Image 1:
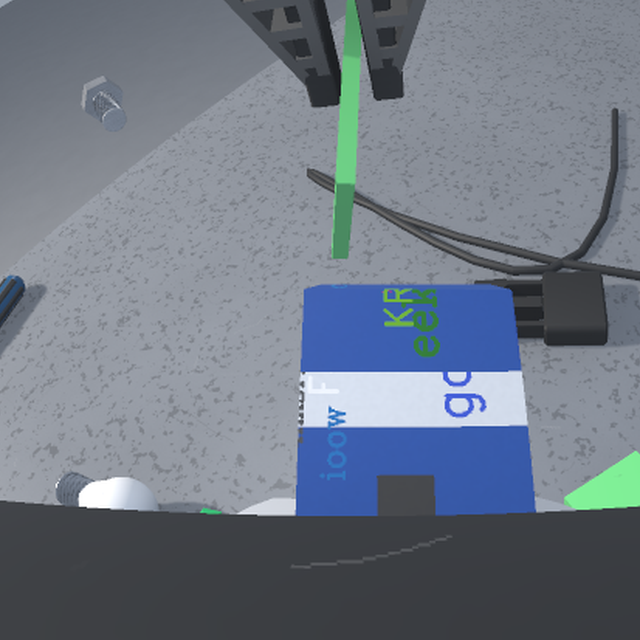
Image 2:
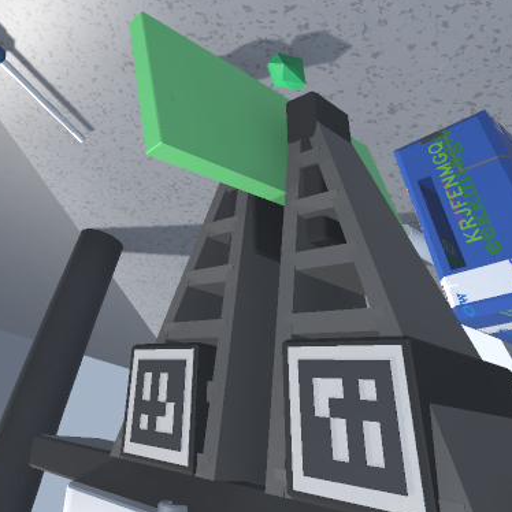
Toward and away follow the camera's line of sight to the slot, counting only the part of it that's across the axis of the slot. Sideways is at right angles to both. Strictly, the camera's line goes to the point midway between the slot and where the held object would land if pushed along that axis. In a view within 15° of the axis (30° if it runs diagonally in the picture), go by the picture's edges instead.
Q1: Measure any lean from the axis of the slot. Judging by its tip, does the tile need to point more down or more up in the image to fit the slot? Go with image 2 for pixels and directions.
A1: down
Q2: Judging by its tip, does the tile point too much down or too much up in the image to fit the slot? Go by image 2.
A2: up
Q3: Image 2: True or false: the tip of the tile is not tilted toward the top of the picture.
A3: False
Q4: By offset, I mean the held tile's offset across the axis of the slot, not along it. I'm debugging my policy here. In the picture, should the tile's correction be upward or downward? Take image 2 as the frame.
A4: Upward
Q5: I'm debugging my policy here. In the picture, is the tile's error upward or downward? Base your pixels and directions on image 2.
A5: Downward
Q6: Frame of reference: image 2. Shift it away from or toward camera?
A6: Toward
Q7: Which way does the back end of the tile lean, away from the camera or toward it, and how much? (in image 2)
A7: Toward the camera, 6 degrees.
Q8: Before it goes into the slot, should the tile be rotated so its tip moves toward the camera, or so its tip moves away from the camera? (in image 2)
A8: It should be rotated so its tip moves toward the camera.
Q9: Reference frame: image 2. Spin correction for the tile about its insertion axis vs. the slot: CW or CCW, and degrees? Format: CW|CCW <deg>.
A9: CW 3
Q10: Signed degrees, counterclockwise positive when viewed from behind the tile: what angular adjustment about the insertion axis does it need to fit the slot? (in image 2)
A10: -3
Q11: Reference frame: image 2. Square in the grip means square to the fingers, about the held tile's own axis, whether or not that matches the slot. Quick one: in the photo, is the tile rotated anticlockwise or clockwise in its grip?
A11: It's rotated anticlockwise in its grip.
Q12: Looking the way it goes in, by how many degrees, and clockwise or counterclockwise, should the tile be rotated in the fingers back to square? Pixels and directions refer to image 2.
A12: It should be rotated 12° clockwise back to square.
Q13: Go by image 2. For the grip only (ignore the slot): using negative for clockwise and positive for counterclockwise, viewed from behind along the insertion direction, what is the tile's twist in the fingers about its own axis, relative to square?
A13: 12°
